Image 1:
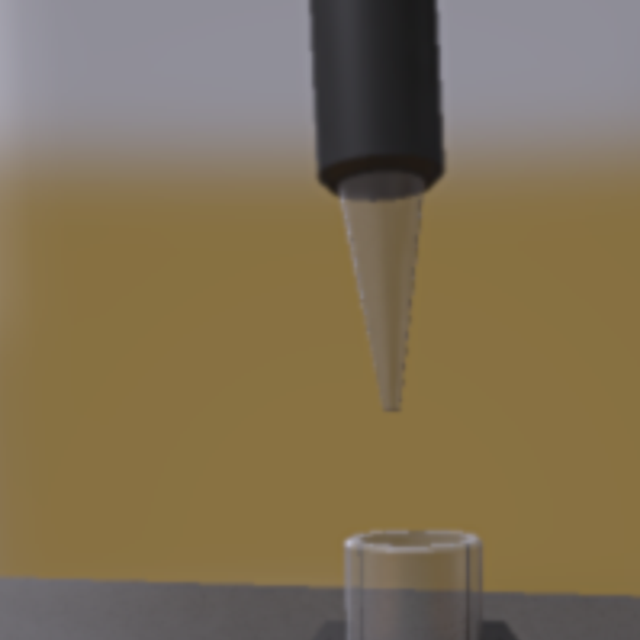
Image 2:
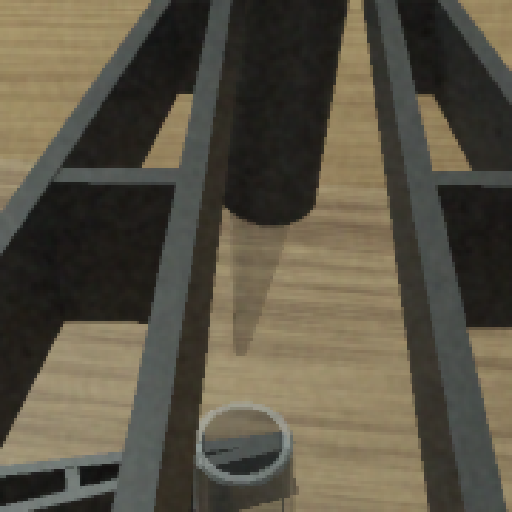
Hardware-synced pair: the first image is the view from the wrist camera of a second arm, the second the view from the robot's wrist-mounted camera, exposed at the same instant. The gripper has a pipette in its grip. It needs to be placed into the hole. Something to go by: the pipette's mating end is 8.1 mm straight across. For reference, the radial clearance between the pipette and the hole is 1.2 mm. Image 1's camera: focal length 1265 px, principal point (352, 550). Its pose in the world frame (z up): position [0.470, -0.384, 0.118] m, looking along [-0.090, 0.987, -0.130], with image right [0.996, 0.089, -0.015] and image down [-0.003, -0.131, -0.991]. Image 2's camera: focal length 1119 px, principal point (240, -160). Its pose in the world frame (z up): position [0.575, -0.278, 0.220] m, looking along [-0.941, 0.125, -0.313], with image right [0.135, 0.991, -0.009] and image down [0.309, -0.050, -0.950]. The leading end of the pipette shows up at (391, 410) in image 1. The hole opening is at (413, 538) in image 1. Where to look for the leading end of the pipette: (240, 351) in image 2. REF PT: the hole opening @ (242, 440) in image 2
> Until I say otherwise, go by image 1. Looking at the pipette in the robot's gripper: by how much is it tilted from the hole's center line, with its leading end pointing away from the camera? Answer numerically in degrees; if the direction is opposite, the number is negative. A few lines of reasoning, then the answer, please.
If it were straight, the pipette would be seen about 88° from end-on
It's seen about 97° from end-on
Its tail end leans 97 - 88 = 9° away from the camera, so its leading end points toward the camera
=> -9

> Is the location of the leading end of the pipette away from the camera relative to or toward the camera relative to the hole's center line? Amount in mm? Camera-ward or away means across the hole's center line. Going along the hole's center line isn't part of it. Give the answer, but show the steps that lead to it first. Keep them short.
Image 1: leading end at (391, 410), hole at (413, 538)
Image 2: leading end at (240, 351), hole at (242, 440)
Let g be the gap along the axis, d the offset away from image 1's camera, and s the offset to the right in image 1
s ≈ -2.0 mm
In image 1 it looks 12.1 mm out along the axis: 0.99 g + 0.14 d = 12.1
In image 2 it looks 0.1 mm across the axis (right is positive): 0.99 d + 0.16 s = 0.1
Solving: g = 12.2 mm, d = 0.4 mm
=> Away, 0.4 mm

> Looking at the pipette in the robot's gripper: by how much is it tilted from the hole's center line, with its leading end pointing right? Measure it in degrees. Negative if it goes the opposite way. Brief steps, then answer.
Leading end at (391, 410)
30 mm back along its center line: (377, 95)
If it were straight, that would be at (388, 78)
The difference has a component of 11.8 px left
At about 10.78 px/mm, that's 11.8 / 10.78 = 1.1 mm
Its tail end leans asin(1.1 / 30) = 2° that way, so its leading end points right
=> 2

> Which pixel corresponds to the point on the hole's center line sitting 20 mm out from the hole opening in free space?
(412, 325)

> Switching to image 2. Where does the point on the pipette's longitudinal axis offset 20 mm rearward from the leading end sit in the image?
(262, 211)

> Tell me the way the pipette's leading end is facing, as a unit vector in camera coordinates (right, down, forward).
[-0.13, 0.96, 0.25]

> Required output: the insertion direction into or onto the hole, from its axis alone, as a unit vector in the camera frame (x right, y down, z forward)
[0.02, 0.95, 0.32]

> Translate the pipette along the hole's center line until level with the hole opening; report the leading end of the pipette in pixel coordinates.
(242, 427)

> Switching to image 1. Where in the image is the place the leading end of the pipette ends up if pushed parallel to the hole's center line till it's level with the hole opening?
(393, 538)

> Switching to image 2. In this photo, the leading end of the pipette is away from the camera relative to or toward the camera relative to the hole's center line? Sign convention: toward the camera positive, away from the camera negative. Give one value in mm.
-2.0

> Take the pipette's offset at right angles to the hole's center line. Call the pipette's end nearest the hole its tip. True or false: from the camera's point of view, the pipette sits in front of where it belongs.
False
